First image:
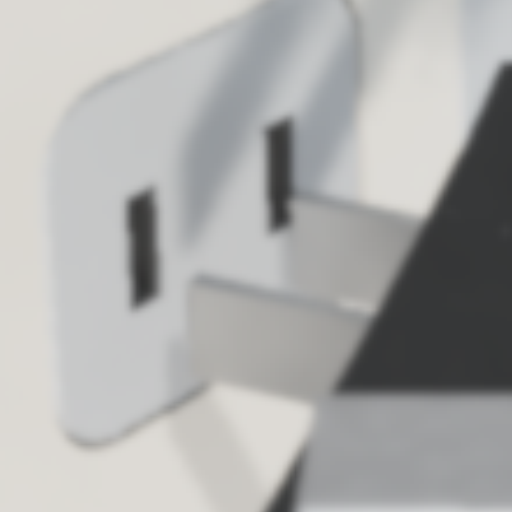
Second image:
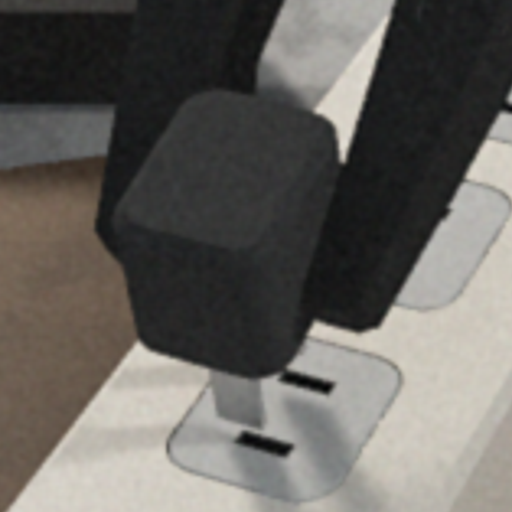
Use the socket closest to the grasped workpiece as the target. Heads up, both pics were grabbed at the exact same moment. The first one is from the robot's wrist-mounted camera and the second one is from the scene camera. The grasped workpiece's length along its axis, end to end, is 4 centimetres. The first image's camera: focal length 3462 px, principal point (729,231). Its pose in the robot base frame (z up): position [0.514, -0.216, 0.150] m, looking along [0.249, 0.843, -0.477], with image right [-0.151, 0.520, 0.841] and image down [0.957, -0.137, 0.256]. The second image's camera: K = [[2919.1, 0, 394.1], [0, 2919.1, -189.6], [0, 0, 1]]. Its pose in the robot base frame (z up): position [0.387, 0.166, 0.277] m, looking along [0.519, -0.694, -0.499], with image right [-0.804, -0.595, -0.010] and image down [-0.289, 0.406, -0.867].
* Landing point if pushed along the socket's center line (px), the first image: (206,268)
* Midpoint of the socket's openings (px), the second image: (286,412)
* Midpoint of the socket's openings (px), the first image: (213,211)
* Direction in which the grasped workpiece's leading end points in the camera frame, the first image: [-0.93, -0.19, 0.33]
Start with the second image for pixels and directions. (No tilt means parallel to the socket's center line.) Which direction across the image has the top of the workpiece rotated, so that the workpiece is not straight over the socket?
Left
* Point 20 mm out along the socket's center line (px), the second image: (281,290)
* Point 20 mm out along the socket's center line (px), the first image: (477,298)
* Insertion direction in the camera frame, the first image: [-0.84, -0.26, 0.48]
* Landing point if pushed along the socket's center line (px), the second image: (264,401)
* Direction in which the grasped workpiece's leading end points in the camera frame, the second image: [0.09, 0.77, 0.63]
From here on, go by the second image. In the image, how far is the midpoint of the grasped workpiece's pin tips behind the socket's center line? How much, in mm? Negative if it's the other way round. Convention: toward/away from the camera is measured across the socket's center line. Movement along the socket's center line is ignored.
2
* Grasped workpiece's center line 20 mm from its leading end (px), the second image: (244,280)
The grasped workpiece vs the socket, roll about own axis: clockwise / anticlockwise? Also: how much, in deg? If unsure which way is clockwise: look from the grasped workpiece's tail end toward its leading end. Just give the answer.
0 degrees
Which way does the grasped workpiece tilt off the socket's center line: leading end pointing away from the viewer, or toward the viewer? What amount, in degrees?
9 degrees away
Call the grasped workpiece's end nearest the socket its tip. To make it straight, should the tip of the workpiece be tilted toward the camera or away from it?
The tip should be tilted 9° toward the camera.
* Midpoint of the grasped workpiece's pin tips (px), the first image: (242,280)
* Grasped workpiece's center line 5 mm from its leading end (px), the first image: (315,296)
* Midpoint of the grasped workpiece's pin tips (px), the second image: (263,384)
